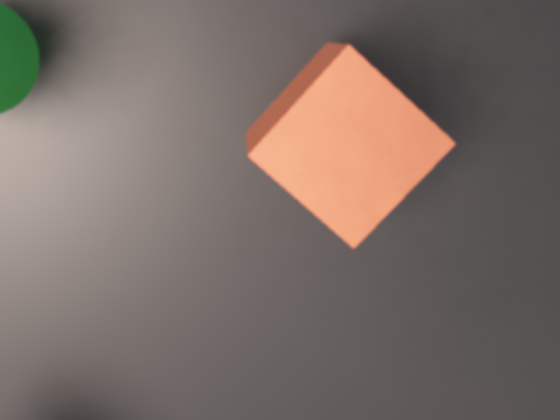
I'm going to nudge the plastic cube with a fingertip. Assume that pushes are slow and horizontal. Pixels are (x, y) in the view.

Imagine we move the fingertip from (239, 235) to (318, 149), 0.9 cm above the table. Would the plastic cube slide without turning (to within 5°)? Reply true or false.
true
